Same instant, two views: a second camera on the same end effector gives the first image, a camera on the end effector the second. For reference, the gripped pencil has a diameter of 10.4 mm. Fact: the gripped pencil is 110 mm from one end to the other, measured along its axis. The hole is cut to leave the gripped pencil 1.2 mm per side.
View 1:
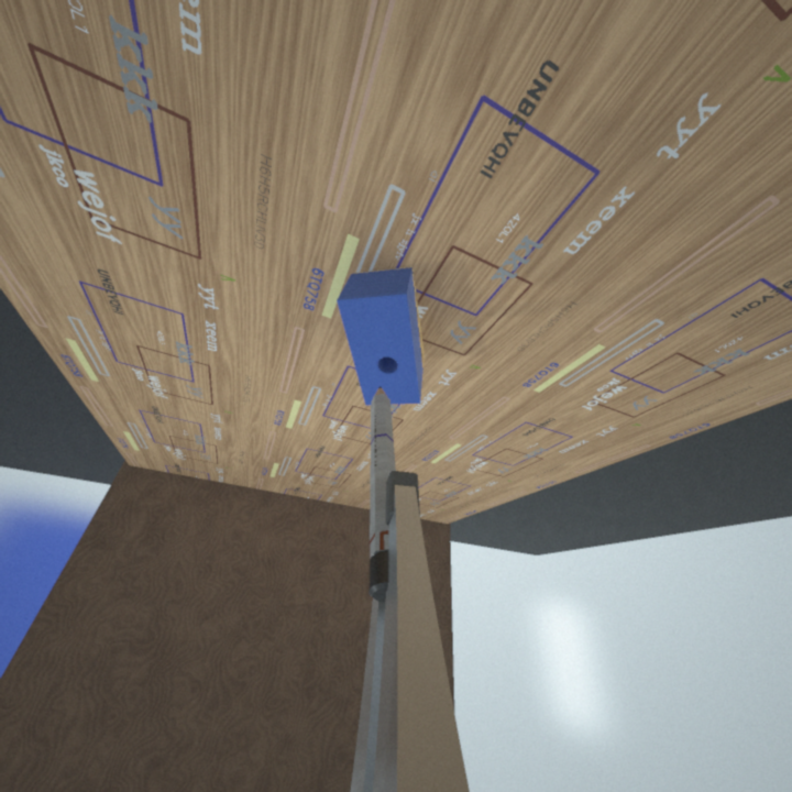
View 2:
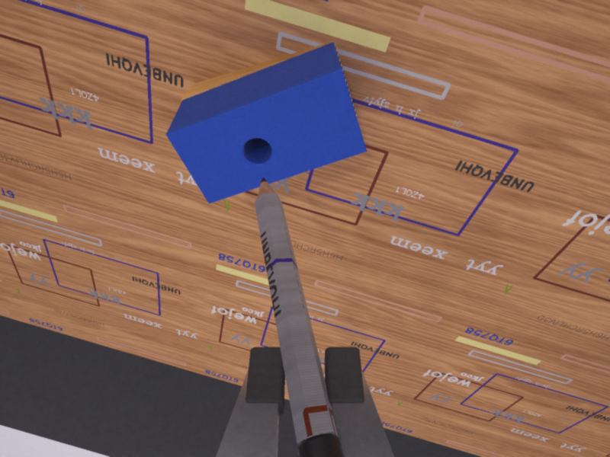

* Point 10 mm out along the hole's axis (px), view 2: (256, 163)
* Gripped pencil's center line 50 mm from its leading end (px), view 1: (382, 448)
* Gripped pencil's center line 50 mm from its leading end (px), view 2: (284, 278)
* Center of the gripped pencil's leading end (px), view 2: (263, 178)
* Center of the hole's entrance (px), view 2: (257, 152)
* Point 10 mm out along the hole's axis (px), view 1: (385, 375)
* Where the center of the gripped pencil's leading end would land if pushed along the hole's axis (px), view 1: (385, 360)
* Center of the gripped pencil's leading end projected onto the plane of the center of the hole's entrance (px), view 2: (265, 148)
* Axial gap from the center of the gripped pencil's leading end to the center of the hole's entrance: 25.2 mm
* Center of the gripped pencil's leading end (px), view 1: (380, 387)
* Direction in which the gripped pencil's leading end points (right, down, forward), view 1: [-0.06, -0.56, 0.83]
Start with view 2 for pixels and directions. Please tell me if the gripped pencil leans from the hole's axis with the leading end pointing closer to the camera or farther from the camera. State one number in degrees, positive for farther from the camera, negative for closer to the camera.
-6
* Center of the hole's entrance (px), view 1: (387, 366)
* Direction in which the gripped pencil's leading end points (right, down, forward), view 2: [-0.20, -0.71, 0.68]
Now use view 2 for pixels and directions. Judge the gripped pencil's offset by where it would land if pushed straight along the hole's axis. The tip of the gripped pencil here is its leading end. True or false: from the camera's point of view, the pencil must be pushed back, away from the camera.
True
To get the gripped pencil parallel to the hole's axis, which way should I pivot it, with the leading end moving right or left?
Right
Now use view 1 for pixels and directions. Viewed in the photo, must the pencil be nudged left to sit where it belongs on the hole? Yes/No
No
